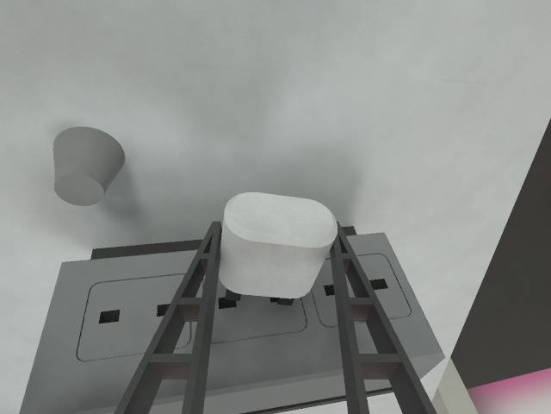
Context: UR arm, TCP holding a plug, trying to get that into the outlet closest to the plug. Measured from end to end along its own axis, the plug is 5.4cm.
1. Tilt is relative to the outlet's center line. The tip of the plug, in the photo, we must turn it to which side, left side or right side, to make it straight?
right
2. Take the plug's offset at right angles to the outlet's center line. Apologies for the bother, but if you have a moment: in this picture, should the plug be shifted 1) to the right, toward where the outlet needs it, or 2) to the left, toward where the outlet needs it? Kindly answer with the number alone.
2
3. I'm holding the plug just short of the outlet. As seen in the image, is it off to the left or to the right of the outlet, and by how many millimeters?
To the right, 2.4 mm
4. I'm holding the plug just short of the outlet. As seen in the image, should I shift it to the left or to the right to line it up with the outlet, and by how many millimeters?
To the left, 2.4 mm
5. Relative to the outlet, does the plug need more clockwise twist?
No.
